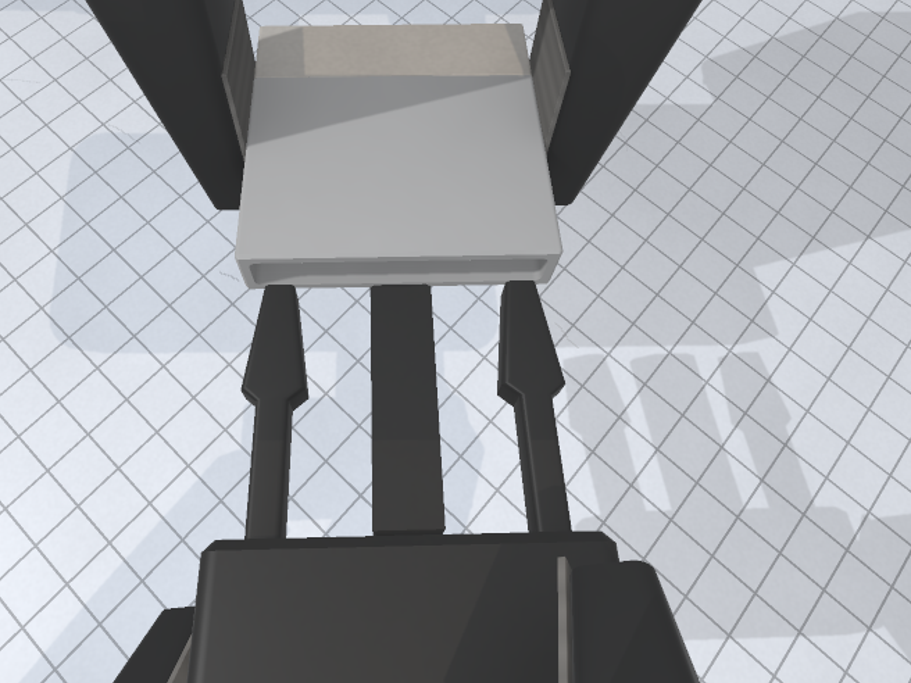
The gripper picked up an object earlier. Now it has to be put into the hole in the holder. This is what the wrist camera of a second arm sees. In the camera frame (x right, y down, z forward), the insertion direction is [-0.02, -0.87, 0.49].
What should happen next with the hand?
It's lined up and straight, so push it straight in.
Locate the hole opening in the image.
[399, 272]
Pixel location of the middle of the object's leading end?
[400, 292]
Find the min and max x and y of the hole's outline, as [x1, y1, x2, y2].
[247, 258, 549, 285]
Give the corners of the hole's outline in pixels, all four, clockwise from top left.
[247, 263], [549, 258], [540, 280], [255, 285]
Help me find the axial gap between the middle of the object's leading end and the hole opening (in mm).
2.6
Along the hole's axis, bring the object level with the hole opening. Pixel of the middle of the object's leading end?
[399, 271]
